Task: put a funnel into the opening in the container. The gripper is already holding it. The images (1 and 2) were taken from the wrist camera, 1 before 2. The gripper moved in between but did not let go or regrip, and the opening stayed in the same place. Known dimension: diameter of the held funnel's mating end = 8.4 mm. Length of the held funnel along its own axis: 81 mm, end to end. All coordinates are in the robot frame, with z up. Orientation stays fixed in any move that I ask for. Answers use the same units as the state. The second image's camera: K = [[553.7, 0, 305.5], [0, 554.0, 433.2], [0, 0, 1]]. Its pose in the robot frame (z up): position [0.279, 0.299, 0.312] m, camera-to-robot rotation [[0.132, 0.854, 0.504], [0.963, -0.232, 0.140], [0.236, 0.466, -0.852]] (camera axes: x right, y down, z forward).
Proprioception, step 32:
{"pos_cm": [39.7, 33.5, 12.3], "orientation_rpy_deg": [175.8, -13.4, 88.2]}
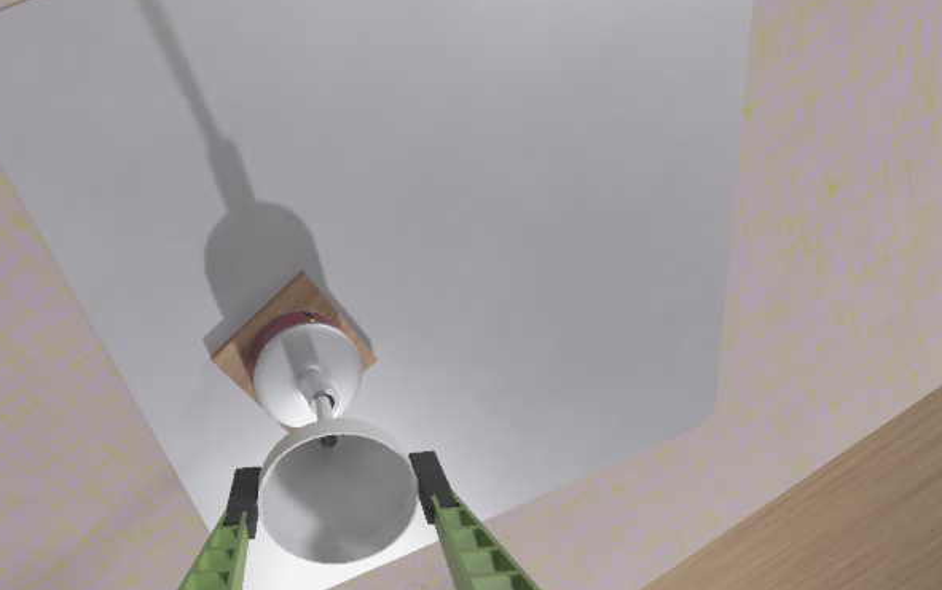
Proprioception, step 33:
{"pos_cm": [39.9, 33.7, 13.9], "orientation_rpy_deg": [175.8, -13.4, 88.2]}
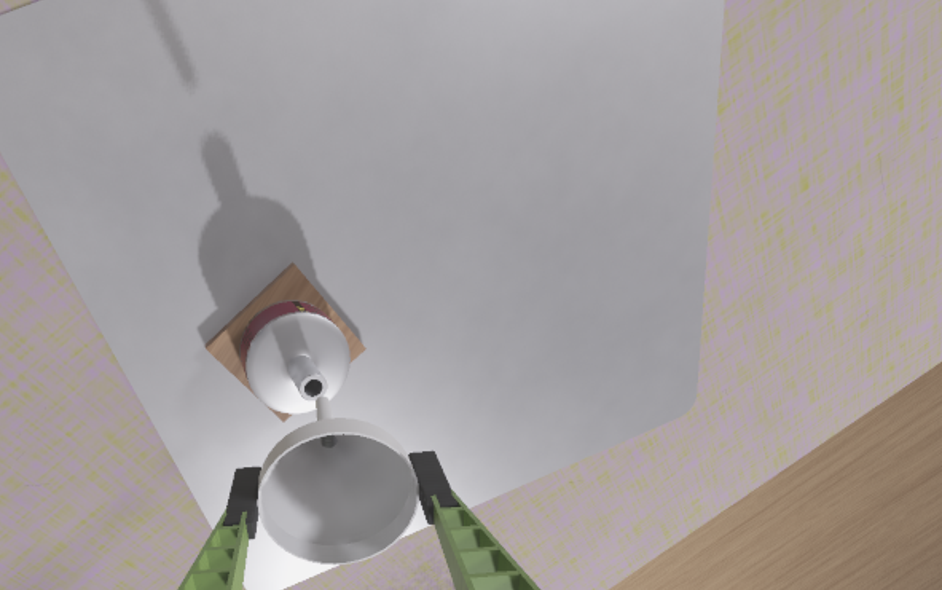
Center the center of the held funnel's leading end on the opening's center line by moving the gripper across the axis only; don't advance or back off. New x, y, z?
[39.9, 33.7, 13.9]
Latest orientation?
[175.8, -13.4, 88.2]
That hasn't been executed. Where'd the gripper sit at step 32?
[39.7, 33.5, 12.3]
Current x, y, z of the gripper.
[39.9, 33.7, 13.9]
